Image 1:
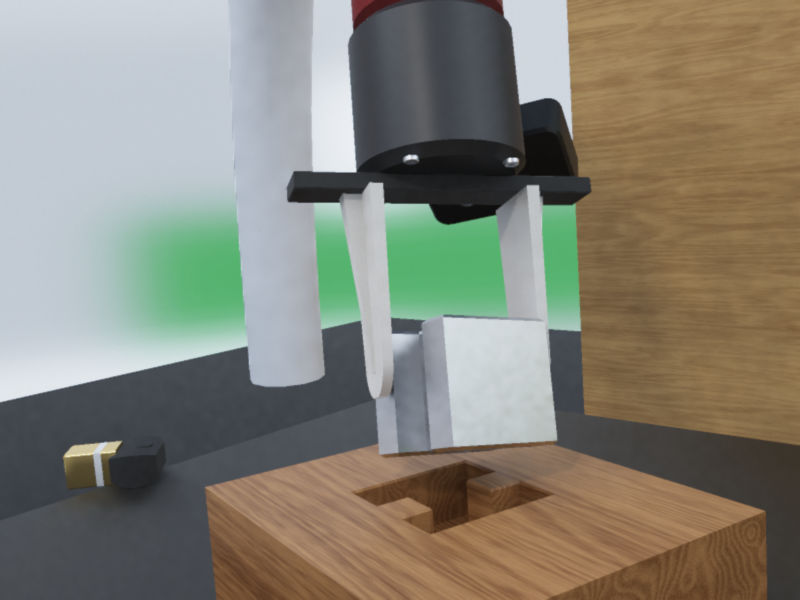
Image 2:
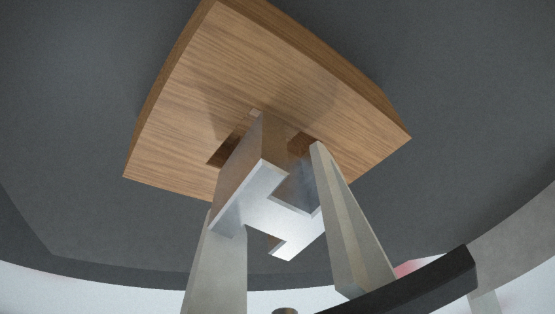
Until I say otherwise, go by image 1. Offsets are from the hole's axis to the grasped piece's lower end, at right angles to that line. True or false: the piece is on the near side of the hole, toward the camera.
False

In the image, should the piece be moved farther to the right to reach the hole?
No

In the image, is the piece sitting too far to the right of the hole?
Yes

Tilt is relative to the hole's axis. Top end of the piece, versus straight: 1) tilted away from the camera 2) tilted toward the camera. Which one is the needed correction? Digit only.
2
